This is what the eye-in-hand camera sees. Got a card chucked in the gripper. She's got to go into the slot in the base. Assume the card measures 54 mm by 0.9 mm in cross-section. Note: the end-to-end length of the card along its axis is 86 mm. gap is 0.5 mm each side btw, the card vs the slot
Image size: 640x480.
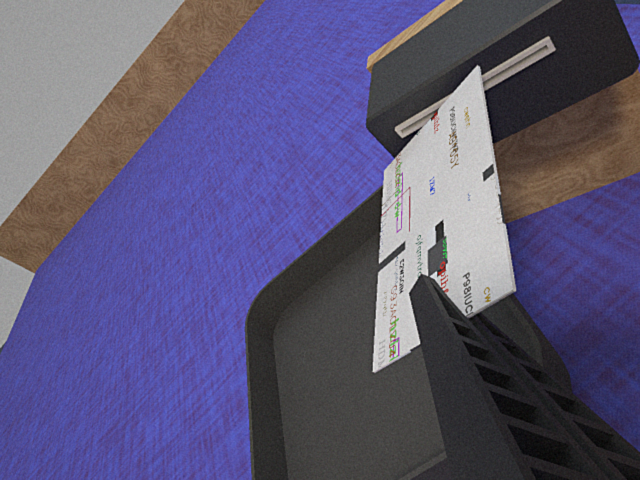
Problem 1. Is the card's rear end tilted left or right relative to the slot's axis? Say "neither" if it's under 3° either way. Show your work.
Leading end at [426, 124]
50 mm back along its center line: [429, 228]
If it were straight, that would be at [428, 228]
The difference has a component of 0.7 px right
At about 3.48 px/mm, that's 0.7 / 3.48 = 0.2 mm
Its rear end leans asin(0.2 / 50) = 0° that way
=> neither
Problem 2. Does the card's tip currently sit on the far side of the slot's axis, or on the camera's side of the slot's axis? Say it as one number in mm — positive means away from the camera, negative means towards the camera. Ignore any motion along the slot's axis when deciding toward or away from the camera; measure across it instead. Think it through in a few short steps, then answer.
Leading end at [426, 124], slot at [467, 93]
Gap along the axis ≈ 4.4 mm
Pushed straight in, it lands at [426, 116]
Its miss has a component of 17.4 px away from the camera
Scale that way ≈ 2.37 px/mm
Offset = 17.4 / 2.37 = 7.3 mm
=> 7.3
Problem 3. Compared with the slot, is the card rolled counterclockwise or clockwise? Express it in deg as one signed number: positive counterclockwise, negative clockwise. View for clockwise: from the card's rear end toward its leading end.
20
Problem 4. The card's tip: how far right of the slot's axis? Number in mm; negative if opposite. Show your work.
Leading end at [426, 124], slot at [467, 93]
Gap along the axis ≈ 4.4 mm
Pushed straight in, it lands at [426, 116]
Its miss has a component of 42.7 px left
Scale that way ≈ 2.92 px/mm
Offset = 42.7 / 2.92 = 14.6 mm
=> -14.6
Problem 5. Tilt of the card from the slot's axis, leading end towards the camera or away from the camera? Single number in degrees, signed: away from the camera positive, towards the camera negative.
0
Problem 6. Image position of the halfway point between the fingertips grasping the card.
[429, 289]
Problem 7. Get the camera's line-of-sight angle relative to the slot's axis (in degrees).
34
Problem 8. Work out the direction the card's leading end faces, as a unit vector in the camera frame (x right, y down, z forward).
[0.12, -0.77, 0.63]
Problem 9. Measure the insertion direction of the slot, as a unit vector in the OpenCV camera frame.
[0.13, -0.77, 0.63]
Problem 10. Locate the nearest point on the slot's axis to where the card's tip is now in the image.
[468, 101]
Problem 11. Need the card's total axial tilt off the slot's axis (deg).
0
